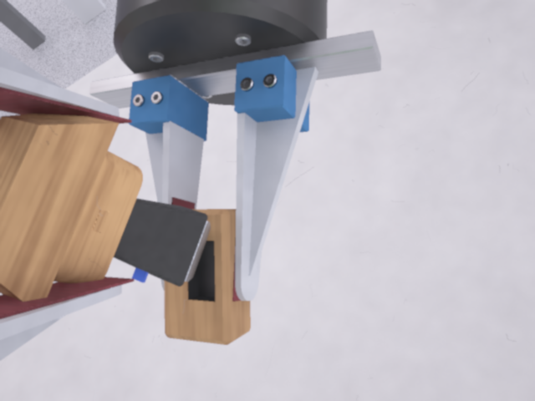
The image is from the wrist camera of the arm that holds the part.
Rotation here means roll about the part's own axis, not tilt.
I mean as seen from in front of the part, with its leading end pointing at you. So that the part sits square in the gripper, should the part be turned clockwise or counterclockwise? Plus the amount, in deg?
Clockwise, 15°
